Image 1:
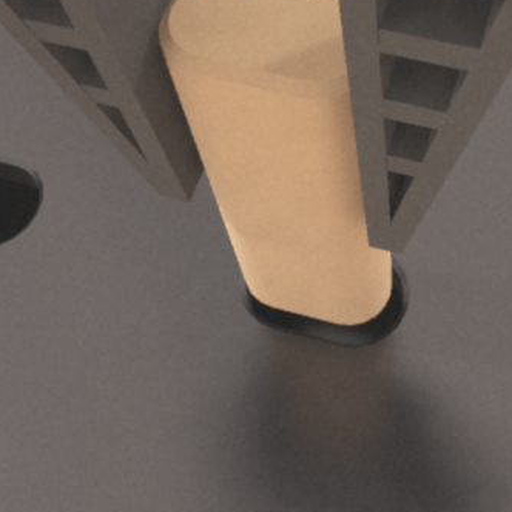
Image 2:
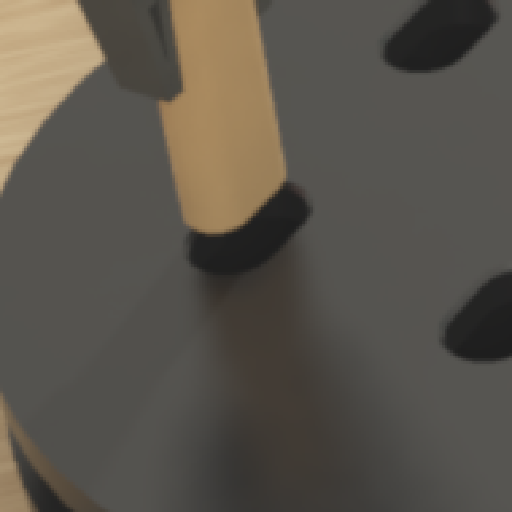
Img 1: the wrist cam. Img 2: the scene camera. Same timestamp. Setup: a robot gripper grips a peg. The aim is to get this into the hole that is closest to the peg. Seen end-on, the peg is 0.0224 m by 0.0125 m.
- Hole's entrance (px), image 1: (324, 286)
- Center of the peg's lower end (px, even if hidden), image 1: (318, 280)
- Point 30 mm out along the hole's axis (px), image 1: (306, 194)
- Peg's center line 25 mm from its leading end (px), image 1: (303, 201)
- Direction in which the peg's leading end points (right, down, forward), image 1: [0.00, 0.52, 0.85]
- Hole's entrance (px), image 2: (248, 226)
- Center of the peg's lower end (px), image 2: (235, 198)
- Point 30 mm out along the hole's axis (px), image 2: (220, 89)
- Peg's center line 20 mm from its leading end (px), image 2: (217, 106)
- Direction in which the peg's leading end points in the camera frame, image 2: [0.06, 0.67, 0.74]
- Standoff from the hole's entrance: 5.8 mm
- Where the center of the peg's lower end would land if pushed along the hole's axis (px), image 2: (240, 224)
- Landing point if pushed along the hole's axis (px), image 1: (321, 295)
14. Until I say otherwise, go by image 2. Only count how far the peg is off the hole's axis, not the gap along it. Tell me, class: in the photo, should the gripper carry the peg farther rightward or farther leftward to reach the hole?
It should carry it farther rightward.
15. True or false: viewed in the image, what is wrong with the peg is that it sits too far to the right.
False
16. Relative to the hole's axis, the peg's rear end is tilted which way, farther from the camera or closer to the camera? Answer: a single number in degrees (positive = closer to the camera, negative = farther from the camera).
0.0
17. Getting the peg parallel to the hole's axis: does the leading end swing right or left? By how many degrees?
0.0°
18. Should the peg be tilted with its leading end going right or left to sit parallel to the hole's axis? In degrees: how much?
0.0°
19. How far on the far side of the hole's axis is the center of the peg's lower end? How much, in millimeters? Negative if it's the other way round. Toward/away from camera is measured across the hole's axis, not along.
1.0
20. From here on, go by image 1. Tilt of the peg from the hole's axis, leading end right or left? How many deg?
0.0°
